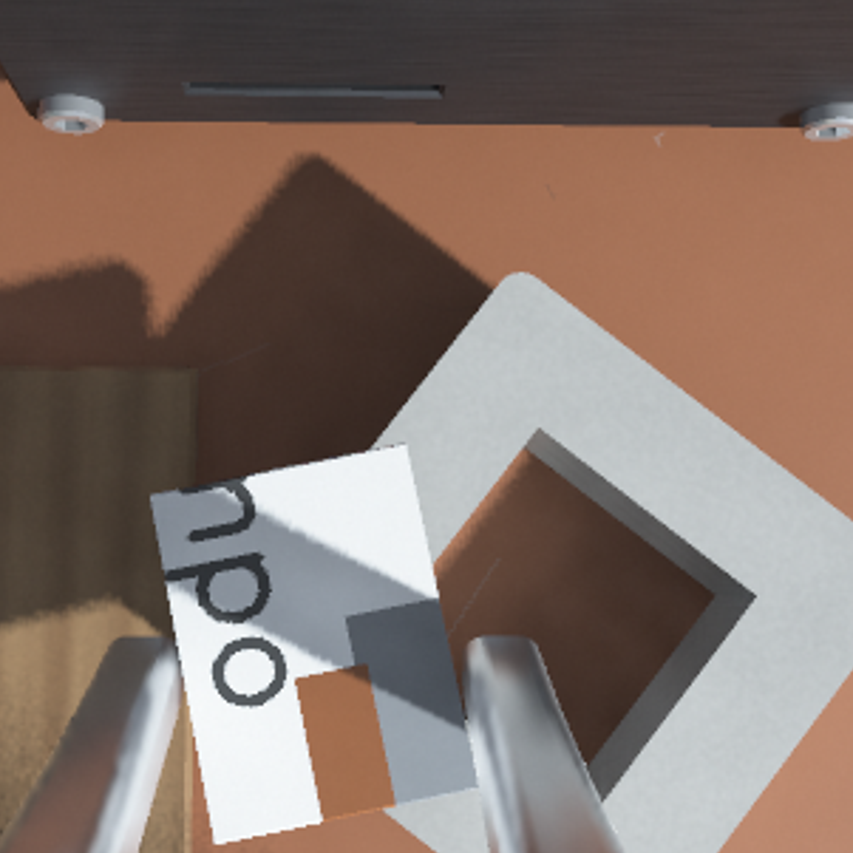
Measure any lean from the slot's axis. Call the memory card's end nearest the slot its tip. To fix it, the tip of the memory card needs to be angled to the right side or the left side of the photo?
It needs to be angled to the right side.
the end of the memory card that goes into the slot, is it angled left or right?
left
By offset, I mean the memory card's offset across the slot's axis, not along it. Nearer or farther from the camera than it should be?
nearer
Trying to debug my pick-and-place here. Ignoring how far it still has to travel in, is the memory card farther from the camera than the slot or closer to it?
Closer
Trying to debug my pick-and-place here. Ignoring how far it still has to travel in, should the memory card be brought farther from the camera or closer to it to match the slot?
Farther
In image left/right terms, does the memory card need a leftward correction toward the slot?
No
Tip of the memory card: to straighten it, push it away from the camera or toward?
Toward
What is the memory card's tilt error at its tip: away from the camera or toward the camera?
The tip is off by 5° away from the camera.
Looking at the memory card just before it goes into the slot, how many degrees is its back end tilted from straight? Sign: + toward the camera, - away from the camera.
+5°
